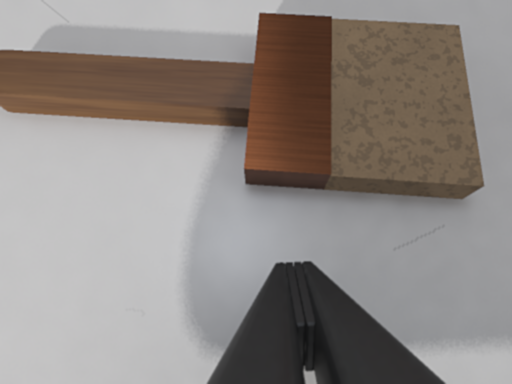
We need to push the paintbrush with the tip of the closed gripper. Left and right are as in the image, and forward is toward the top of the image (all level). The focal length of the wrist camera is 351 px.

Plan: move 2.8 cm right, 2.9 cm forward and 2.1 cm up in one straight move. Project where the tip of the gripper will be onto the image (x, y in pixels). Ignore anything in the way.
(407, 158)

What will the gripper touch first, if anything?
Nothing
